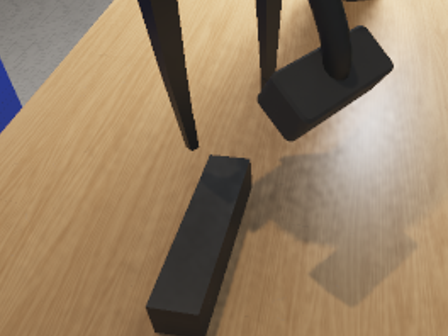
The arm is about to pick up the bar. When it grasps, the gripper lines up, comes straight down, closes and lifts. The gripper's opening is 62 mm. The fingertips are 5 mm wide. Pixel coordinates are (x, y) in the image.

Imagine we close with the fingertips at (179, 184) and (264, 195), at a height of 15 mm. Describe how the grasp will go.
It's held firmly, and lifts cleanly.
